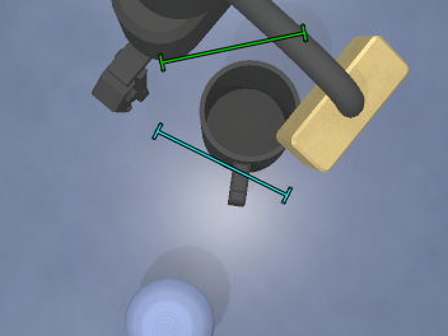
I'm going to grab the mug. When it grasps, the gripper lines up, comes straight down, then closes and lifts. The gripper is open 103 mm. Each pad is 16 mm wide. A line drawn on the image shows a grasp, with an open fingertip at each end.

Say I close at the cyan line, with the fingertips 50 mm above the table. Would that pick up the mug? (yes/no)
yes
